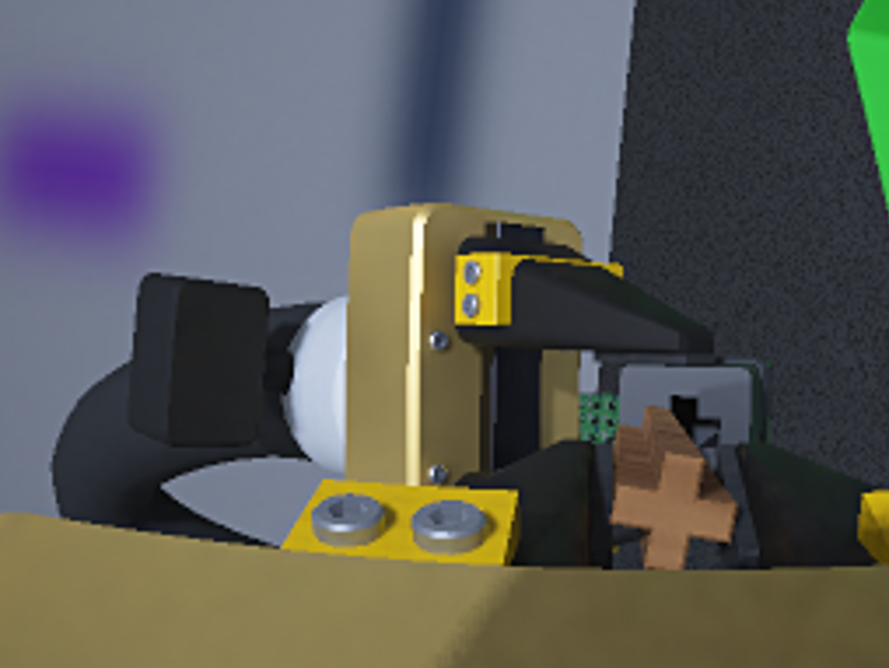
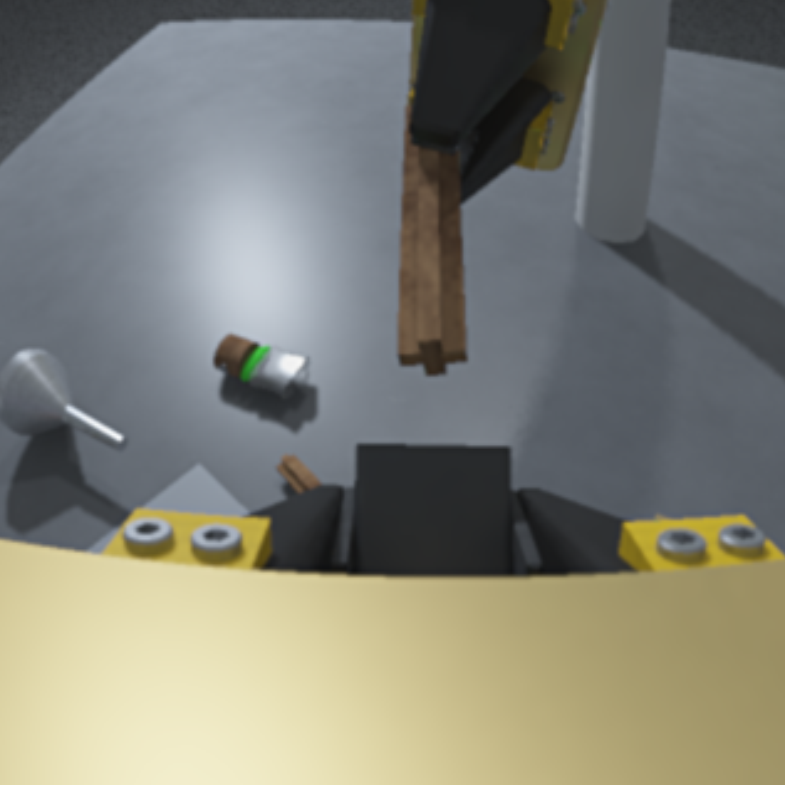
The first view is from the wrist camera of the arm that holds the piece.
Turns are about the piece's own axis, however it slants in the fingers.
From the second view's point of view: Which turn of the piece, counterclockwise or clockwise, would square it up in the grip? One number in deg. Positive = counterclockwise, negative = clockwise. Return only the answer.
-9
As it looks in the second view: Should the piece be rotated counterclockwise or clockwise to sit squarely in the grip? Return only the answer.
Clockwise
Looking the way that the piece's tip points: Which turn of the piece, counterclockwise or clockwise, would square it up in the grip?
Counterclockwise
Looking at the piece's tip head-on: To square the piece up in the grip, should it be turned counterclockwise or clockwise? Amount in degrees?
9 deg clockwise
